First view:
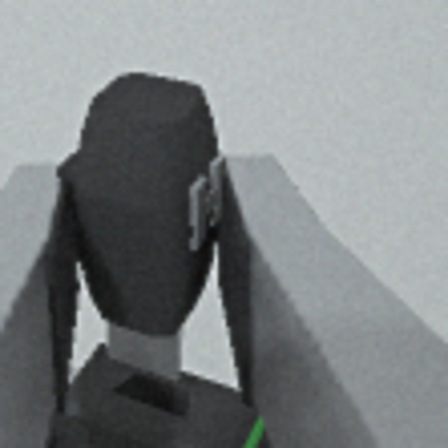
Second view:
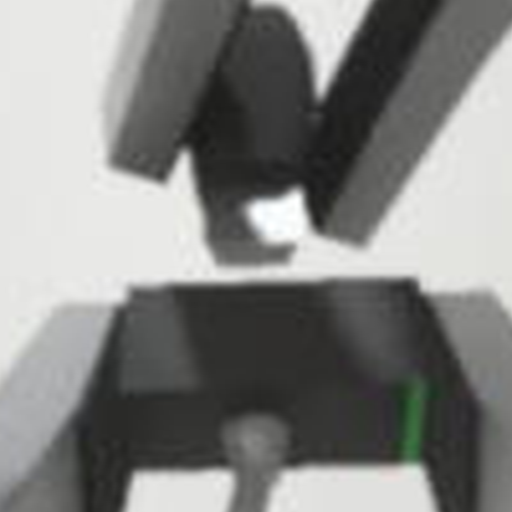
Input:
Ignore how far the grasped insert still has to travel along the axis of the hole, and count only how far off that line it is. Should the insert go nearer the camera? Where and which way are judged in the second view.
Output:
No

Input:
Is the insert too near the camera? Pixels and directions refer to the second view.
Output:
Yes

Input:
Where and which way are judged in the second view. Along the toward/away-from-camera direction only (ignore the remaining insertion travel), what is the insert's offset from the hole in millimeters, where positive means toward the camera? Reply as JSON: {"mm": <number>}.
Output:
{"mm": 1.7}

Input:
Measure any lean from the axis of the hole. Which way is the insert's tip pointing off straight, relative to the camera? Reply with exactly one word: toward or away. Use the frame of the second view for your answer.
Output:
toward

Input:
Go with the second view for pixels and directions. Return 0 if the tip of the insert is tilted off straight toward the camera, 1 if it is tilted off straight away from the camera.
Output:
0

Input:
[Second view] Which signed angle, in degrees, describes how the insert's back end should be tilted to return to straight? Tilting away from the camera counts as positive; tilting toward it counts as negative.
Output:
-3°
